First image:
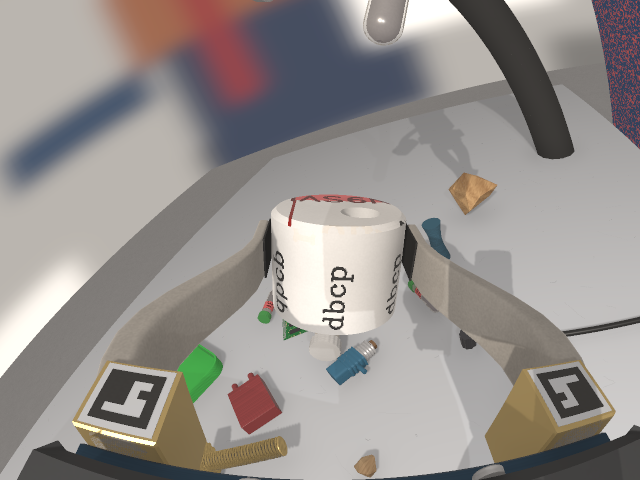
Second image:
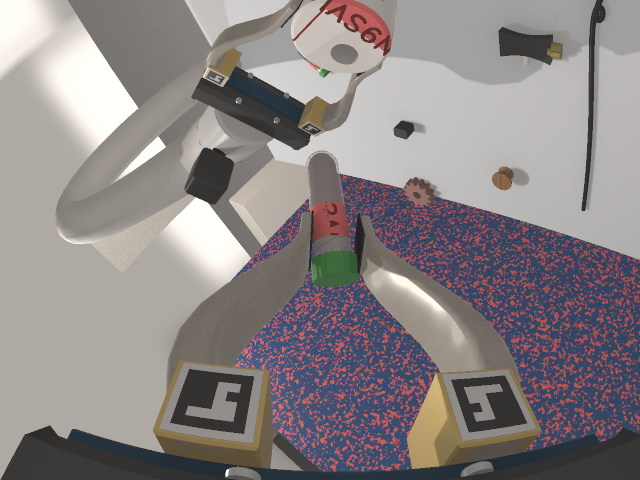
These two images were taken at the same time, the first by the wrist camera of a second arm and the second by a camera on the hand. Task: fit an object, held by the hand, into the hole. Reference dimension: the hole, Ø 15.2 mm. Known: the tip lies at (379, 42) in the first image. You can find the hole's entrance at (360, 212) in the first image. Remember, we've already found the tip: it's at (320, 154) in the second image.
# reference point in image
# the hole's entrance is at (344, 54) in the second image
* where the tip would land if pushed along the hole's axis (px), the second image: (345, 61)
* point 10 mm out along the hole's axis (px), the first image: (362, 186)

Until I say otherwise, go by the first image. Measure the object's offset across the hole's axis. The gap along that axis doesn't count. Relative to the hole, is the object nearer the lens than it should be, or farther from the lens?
Nearer

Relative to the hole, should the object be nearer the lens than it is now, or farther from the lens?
Farther

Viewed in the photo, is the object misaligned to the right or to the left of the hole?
Right

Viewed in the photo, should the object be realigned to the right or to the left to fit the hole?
Left
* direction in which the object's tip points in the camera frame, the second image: [-0.10, -0.91, 0.40]

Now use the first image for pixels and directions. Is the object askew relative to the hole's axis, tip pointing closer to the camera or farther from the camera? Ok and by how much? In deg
17° closer
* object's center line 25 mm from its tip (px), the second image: (326, 201)
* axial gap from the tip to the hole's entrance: 63.2 mm
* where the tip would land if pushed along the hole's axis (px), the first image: (370, 215)

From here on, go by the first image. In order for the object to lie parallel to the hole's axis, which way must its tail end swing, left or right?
left
